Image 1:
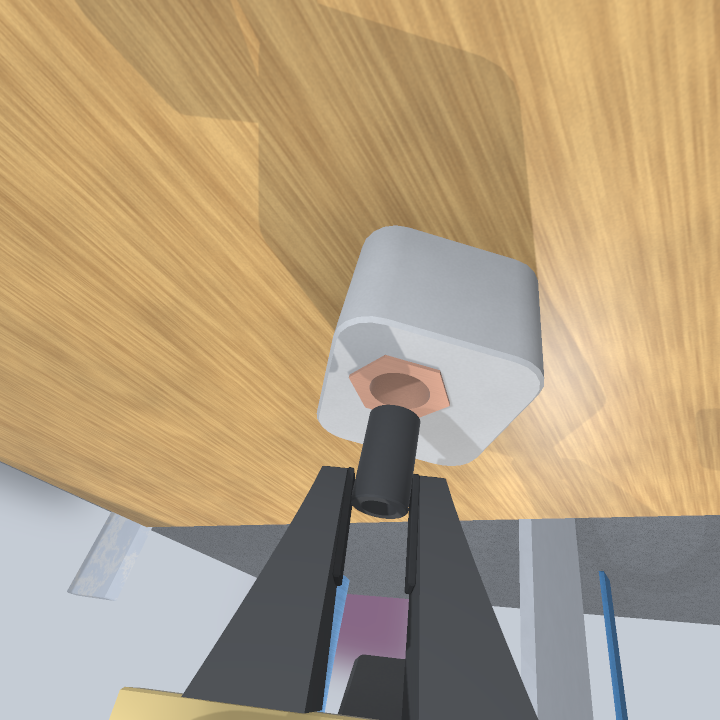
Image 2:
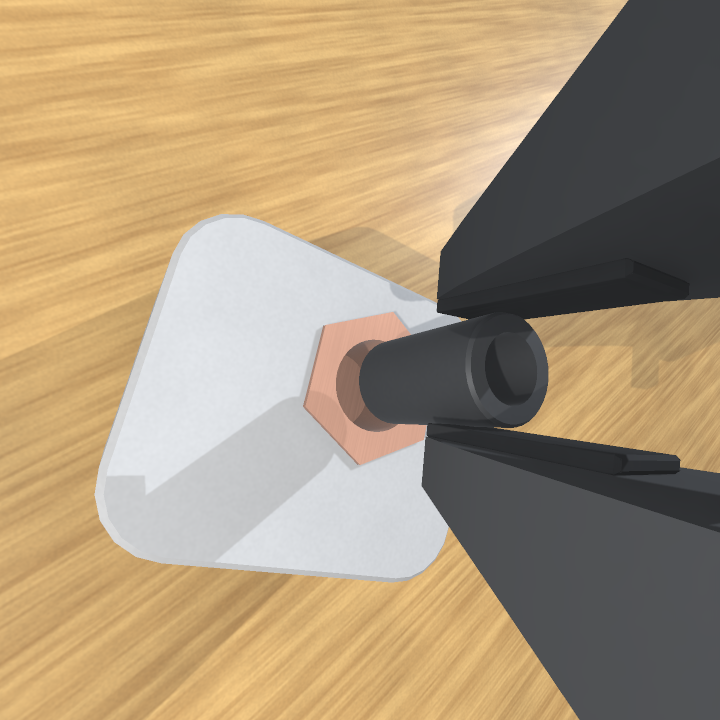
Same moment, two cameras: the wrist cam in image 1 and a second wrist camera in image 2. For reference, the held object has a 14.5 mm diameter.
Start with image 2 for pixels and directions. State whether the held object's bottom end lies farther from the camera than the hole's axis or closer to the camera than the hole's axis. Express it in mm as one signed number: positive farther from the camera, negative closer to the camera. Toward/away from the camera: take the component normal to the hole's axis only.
-1.5

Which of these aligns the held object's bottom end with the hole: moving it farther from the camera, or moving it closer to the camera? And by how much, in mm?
Farther, 1.5 mm
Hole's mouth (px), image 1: (399, 391)
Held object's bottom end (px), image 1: (394, 419)
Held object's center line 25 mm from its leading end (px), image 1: (379, 504)
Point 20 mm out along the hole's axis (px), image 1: (388, 452)
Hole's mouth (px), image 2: (377, 385)
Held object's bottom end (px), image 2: (395, 382)
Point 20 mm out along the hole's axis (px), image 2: (445, 377)
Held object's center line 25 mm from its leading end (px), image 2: (505, 369)
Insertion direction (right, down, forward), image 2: [-0.50, 0.09, 0.86]
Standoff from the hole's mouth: 8.5 mm
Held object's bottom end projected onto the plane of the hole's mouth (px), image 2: (370, 384)
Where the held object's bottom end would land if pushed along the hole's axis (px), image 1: (399, 394)
